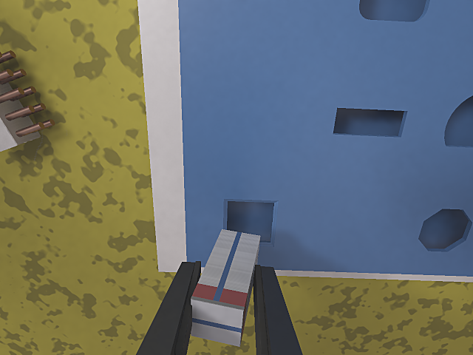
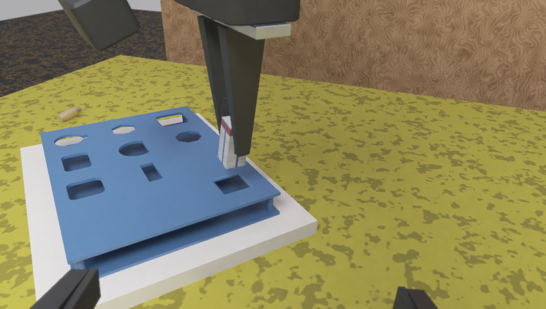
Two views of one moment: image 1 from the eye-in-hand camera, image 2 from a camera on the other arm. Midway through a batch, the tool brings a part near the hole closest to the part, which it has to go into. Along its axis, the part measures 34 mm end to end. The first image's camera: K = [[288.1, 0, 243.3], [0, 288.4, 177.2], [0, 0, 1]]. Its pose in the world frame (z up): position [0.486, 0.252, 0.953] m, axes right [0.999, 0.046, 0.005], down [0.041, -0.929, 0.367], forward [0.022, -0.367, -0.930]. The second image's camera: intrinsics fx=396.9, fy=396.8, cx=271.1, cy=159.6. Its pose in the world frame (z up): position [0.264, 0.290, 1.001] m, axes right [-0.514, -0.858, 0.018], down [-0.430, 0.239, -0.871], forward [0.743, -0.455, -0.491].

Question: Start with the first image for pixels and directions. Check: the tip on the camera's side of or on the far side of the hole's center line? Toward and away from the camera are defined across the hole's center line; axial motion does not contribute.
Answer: Camera's side
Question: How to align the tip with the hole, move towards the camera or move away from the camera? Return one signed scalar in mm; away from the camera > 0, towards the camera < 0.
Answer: 1.9
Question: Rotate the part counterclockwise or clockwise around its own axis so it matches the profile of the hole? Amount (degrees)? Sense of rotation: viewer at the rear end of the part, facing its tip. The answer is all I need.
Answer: Counterclockwise, 1.8°
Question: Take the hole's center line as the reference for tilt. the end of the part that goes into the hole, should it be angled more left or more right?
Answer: left
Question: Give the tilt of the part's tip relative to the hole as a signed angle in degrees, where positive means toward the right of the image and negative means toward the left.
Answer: +10.9°
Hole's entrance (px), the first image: [249, 223]
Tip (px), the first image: [239, 248]
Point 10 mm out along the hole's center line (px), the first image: [250, 236]
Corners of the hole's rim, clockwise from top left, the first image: [227, 202], [274, 204], [270, 243], [226, 242]
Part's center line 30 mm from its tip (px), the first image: [219, 313]
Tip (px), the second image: [231, 161]
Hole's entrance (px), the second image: [231, 182]
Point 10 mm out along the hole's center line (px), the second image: [231, 171]
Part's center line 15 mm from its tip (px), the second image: [233, 144]
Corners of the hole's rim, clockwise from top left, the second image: [213, 179], [237, 172], [250, 185], [224, 193]
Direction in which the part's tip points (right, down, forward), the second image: [-0.16, 0.79, 0.60]
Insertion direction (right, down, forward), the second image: [-0.02, 0.87, 0.49]
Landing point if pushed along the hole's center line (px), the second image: [232, 186]
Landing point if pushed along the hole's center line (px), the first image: [240, 220]
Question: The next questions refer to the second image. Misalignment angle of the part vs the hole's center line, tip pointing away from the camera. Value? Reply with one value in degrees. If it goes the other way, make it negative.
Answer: 8.6
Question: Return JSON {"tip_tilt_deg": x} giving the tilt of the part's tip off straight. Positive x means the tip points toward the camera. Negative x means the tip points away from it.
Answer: {"tip_tilt_deg": -8.6}
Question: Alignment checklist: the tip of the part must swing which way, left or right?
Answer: right
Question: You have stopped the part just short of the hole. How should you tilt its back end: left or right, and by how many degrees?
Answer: Left, 7.1°
